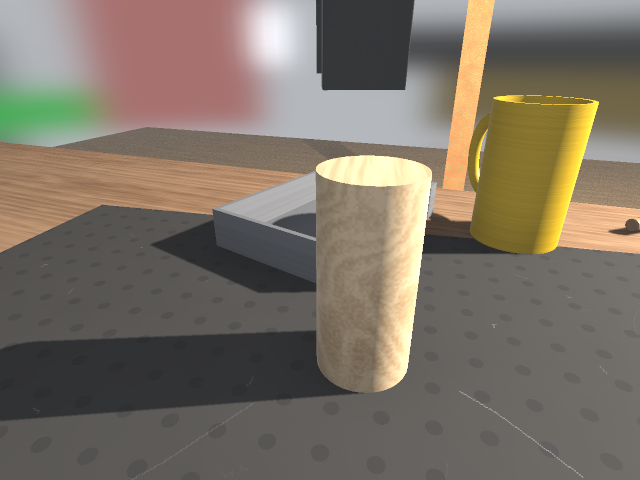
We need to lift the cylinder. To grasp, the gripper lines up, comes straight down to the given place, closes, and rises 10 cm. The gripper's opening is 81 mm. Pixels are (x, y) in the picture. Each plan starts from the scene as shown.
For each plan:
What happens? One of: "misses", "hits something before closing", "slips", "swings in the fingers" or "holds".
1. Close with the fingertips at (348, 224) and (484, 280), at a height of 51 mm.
slips
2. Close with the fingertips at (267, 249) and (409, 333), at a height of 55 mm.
slips
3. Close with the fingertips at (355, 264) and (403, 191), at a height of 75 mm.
holds
